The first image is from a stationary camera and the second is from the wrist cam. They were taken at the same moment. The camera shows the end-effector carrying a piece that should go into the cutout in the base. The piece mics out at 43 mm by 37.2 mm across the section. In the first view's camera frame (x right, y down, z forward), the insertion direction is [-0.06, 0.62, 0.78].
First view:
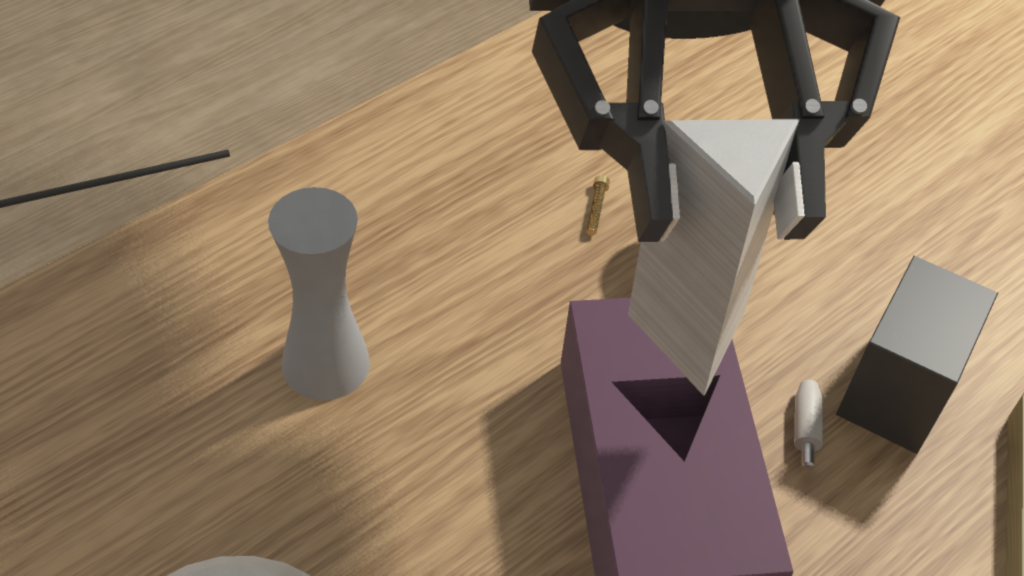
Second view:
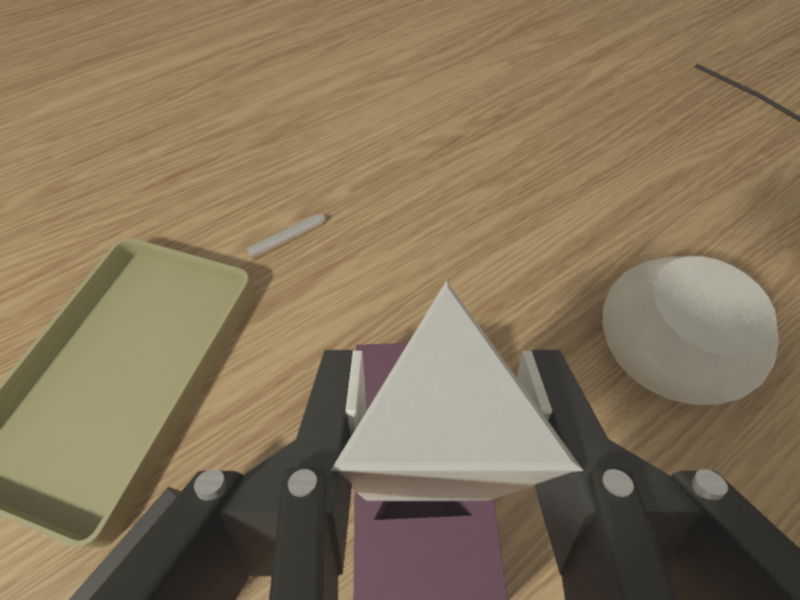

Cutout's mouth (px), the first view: [672, 405]
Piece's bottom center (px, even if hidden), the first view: [691, 342]
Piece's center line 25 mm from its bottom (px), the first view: [702, 295]
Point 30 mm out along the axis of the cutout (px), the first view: [684, 360]
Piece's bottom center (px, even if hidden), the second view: [426, 464]
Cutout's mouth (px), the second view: [421, 487]
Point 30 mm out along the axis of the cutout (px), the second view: [424, 475]
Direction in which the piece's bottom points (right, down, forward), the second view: [0.00, 0.46, 0.89]
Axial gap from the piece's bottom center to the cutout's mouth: 43.9 mm
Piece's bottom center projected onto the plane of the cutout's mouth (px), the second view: [421, 482]
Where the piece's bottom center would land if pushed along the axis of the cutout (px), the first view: [672, 409]

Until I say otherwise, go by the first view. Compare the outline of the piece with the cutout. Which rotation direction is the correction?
Counterclockwise

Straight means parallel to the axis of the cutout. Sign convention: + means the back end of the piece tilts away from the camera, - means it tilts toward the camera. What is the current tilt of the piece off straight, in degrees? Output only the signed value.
+3

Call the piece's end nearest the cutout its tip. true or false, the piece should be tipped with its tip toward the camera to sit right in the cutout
false

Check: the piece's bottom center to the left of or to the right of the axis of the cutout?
Right

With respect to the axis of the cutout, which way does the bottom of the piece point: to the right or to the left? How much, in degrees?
1 degree right

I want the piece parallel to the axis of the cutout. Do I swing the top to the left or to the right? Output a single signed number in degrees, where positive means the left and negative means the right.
-1

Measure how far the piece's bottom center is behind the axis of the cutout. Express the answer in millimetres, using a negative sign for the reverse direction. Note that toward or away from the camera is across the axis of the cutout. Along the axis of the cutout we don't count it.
-1.8

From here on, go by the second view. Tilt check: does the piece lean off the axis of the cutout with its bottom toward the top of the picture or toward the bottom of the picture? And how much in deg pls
3 degrees up

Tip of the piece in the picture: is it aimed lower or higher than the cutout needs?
higher
